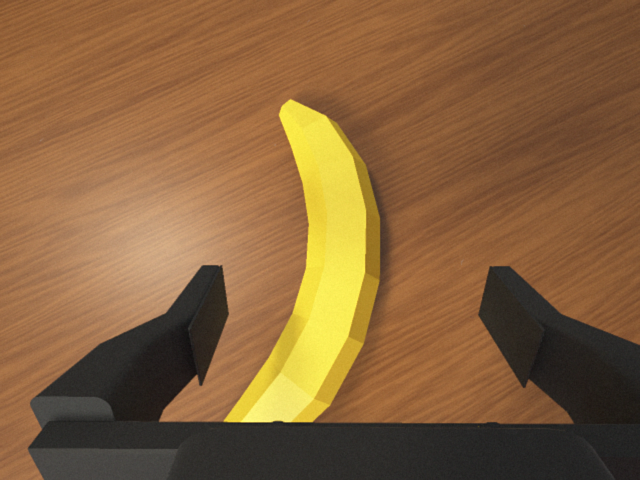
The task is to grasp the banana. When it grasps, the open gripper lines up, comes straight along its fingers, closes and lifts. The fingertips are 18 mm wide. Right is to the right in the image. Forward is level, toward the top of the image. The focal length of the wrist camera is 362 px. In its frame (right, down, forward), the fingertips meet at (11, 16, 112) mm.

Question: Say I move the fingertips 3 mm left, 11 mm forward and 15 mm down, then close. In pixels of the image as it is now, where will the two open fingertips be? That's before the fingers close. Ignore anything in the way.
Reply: (230, 264) and (453, 265)

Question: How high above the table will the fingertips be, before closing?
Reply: 36 mm

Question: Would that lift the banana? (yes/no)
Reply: no
